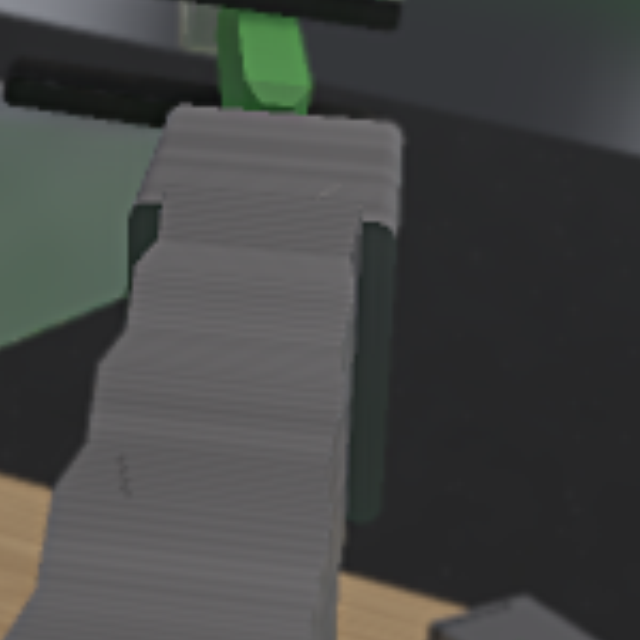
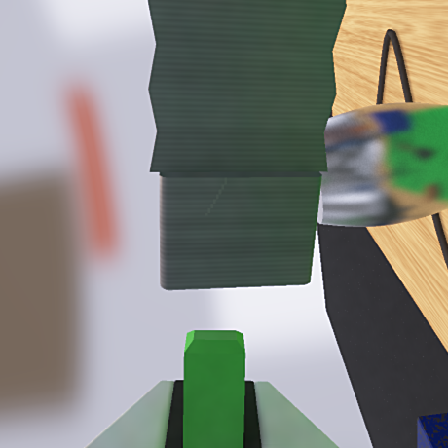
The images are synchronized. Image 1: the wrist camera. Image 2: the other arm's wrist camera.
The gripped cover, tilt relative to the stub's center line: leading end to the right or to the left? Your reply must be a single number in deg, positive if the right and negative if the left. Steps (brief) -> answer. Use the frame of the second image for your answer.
Leading end at (230, 257)
20 mm back along its center line: (237, 99)
If it were straight, that would be at (233, 98)
The difference has a component of 3.1 px to the right
At about 8.48 px/mm, that's 3.1 / 8.48 = 0.4 mm
Its rear end leans asin(0.4 / 20) = 1° that way, so its leading end points to the left
=> -1
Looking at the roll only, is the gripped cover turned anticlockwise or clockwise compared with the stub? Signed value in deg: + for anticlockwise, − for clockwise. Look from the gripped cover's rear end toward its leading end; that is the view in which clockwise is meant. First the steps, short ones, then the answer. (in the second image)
Across its leading end, its midline runs from (162, 259) to (295, 255)
Matched to the stub, that would run from (162, 255) to (296, 259)
So it's rolled about 6° anticlockwise
=> 6
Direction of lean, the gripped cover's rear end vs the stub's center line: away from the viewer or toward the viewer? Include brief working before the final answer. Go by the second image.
If it were straight, the gripped cover would be seen about 69° from end-on
It's seen about 60° from end-on
Its rear end leans 69 - 60 = 9° toward the viewer, so its leading end points away from the viewer
=> Toward
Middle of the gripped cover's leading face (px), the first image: (279, 245)
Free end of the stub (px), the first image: (270, 144)
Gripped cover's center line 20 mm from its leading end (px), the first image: (240, 443)
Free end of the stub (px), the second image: (215, 334)
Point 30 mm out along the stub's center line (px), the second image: (219, 101)
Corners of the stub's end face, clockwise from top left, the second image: (194, 329), (236, 330), (236, 339), (193, 339)
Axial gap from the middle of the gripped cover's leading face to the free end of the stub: 10.4 mm
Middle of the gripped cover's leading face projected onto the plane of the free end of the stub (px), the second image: (228, 334)
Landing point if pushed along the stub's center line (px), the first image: (268, 168)
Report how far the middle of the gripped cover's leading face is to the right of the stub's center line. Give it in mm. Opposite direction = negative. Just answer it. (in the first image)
-0.4
